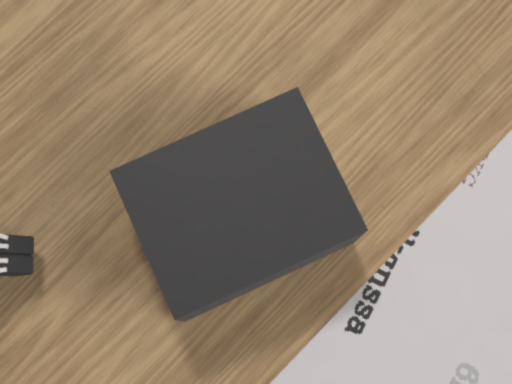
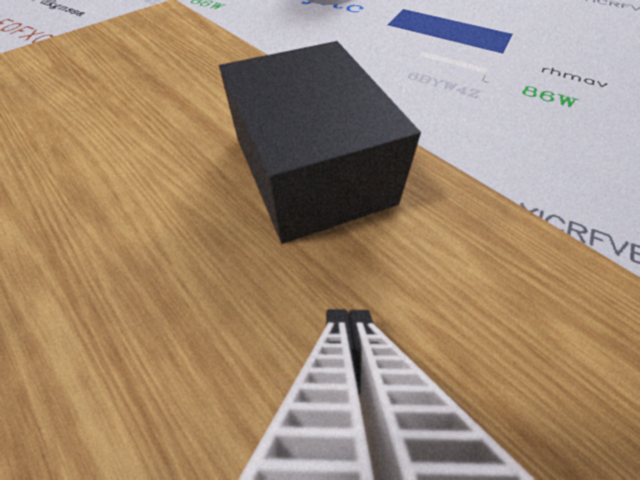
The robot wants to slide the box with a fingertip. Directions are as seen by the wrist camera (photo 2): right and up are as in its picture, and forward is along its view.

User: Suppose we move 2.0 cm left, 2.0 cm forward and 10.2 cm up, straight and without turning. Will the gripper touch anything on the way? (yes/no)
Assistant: yes

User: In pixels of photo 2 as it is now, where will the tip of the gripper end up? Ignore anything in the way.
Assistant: [301, 94]
